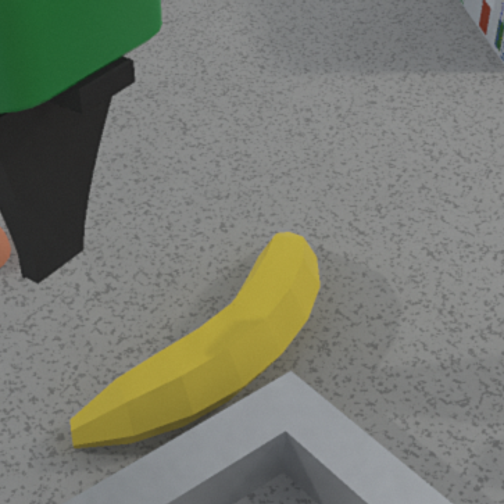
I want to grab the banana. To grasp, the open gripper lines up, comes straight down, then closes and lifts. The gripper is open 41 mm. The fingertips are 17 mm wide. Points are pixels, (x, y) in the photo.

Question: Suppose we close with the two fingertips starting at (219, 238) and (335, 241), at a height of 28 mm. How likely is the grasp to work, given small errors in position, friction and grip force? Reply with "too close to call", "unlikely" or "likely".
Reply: unlikely
